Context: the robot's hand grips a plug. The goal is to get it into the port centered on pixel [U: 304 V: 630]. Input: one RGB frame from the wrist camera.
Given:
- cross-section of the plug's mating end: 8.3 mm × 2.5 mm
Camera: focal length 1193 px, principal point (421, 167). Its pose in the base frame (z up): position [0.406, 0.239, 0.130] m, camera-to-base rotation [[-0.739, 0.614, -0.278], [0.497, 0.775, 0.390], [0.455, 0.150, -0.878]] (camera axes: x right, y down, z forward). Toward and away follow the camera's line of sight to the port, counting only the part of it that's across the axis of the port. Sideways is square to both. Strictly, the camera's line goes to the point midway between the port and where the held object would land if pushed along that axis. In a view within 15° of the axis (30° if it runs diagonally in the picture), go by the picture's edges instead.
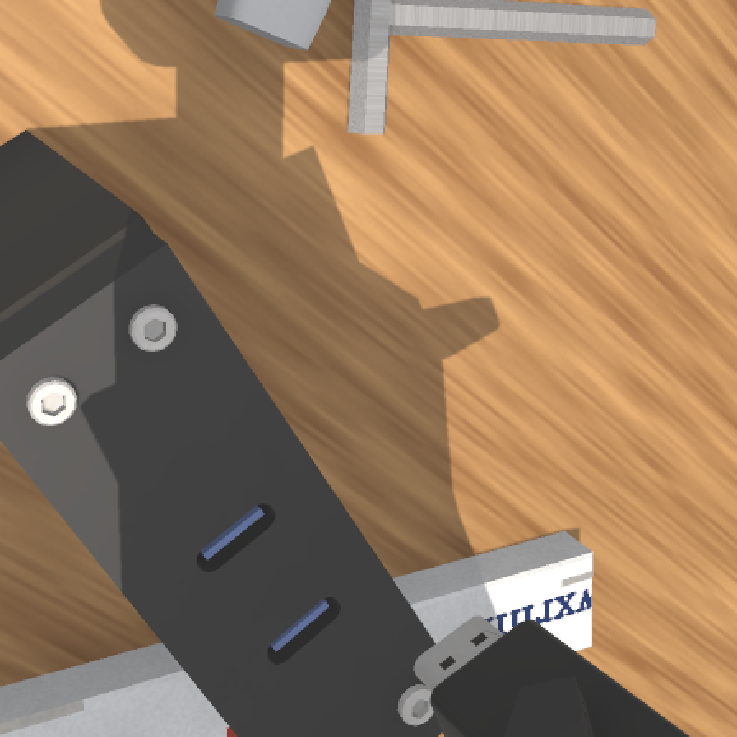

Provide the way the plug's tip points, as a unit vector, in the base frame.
[0.06, 0.02, -1.00]
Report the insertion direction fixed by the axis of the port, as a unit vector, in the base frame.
[0.00, 0.00, -1.00]
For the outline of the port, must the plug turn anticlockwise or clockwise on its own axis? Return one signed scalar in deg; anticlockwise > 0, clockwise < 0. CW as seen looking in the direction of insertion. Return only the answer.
10
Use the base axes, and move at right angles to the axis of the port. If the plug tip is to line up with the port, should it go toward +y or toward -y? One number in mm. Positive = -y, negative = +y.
5
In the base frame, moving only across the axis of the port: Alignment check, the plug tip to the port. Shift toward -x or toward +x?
+x
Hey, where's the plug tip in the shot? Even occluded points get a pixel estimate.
(449, 645)
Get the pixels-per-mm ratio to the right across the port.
10.7
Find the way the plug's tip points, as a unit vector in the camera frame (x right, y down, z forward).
[-0.49, -0.10, 0.87]
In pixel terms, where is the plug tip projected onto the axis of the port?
(348, 689)
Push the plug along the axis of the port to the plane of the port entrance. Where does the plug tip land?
(398, 592)
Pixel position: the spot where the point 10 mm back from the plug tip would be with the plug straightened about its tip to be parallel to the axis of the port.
(504, 703)
